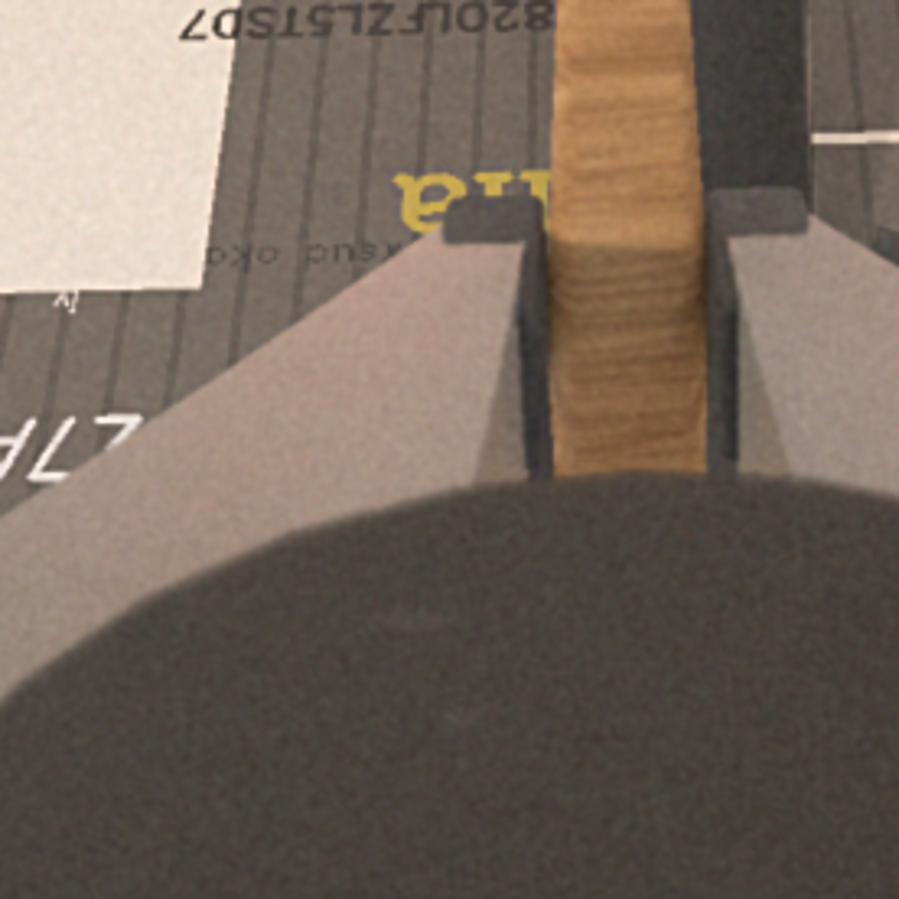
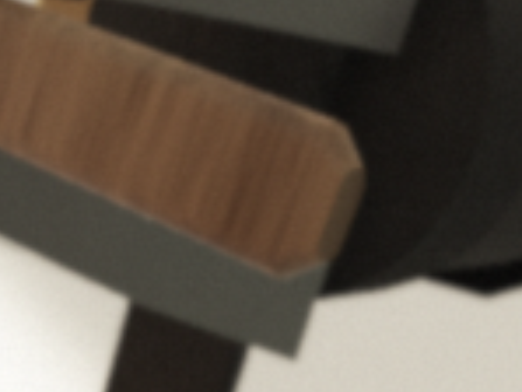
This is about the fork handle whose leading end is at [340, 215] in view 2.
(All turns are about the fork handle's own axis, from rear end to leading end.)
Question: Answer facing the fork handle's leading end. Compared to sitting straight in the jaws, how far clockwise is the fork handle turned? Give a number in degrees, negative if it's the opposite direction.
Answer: 6

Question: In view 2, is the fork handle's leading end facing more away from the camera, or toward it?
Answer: toward

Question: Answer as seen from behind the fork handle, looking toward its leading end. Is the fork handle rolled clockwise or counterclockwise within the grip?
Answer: counterclockwise

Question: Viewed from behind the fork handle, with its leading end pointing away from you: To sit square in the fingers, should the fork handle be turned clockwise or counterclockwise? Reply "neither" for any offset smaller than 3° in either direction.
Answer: clockwise

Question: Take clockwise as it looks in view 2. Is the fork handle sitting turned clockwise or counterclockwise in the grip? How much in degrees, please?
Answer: 6° clockwise
